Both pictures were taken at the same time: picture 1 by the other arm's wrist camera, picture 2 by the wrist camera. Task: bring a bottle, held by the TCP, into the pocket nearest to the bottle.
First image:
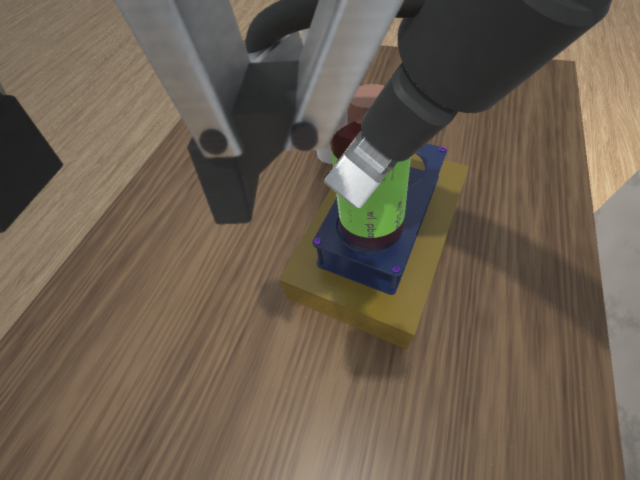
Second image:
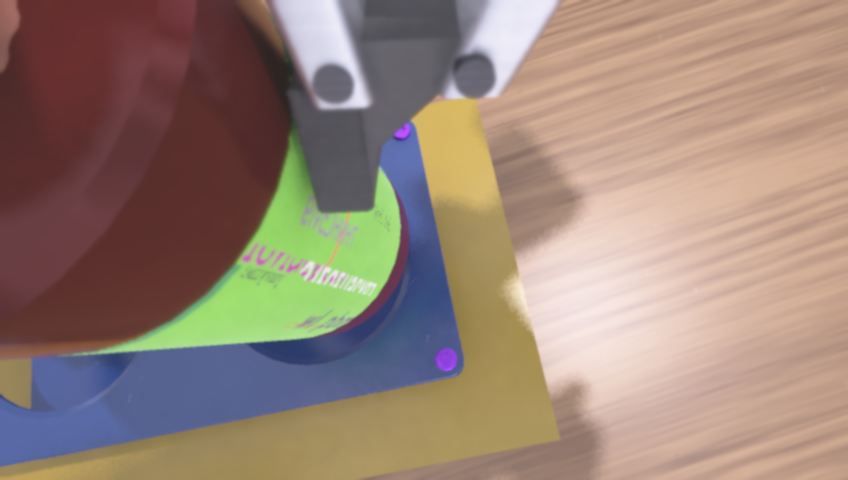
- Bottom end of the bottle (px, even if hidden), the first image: (371, 224)
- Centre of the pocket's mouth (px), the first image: (369, 224)
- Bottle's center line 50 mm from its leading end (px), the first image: (371, 186)
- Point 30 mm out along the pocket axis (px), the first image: (370, 206)
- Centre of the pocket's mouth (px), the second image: (311, 262)
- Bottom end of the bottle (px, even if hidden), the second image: (317, 241)
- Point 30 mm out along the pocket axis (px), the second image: (280, 239)
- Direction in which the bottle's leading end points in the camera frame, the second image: [0.13, 0.16, 0.98]
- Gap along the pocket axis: 0.91 cm
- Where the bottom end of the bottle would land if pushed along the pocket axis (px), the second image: (324, 248)
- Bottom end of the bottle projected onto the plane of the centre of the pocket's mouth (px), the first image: (371, 229)
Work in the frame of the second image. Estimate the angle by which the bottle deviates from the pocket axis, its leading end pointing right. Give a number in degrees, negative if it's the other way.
+3
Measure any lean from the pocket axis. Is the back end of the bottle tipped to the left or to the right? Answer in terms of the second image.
left
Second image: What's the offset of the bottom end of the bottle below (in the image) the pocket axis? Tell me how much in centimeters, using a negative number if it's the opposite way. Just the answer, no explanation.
-0.49
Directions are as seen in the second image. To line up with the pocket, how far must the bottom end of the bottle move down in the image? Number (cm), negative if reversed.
+0.49
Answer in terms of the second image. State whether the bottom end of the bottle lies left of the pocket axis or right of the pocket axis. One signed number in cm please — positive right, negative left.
+0.42
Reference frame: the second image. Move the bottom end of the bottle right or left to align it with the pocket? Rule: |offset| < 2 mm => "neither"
Left
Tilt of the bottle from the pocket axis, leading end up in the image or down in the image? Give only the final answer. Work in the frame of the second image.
Up
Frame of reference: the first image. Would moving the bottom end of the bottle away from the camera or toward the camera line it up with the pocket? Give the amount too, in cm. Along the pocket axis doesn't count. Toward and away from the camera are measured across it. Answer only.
Away, 0.60 cm
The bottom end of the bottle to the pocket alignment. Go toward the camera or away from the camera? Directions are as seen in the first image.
Away
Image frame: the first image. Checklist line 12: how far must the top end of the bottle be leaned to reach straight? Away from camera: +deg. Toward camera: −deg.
-6°
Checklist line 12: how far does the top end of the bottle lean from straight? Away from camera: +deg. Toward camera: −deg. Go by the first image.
6°
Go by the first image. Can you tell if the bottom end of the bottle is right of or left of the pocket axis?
Right
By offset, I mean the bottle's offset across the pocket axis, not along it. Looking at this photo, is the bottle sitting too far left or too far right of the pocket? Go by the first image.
It's sitting too far right.
